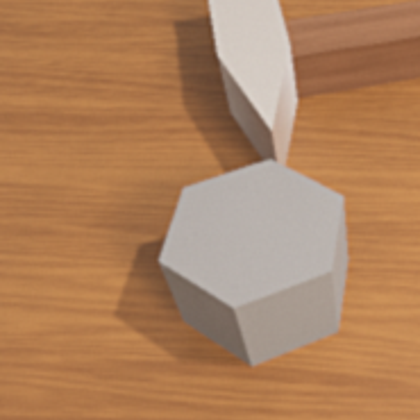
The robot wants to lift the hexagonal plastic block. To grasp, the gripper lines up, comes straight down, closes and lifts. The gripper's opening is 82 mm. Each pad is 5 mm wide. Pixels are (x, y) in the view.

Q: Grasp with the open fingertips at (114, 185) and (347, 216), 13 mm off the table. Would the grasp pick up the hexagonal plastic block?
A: No.
